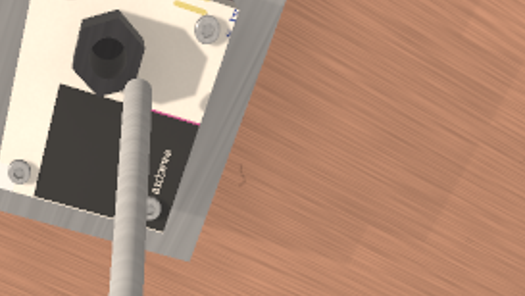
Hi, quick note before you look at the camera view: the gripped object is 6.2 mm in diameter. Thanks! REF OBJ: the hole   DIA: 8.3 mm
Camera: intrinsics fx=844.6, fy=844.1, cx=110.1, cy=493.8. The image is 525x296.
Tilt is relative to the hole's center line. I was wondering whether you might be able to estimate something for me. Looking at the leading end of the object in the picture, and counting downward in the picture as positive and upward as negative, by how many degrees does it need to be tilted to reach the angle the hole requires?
+17°
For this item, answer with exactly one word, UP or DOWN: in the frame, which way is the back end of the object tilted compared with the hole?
DOWN
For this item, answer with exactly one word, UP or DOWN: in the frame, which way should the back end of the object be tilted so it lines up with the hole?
UP
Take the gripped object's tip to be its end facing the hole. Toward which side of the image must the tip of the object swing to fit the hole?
Left
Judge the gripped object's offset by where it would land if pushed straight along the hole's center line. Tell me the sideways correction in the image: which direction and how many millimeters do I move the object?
Left, 6.6 mm
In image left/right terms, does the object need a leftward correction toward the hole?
Yes
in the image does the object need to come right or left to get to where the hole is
left
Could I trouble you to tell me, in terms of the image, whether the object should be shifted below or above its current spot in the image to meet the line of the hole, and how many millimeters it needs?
Above, 6.1 mm
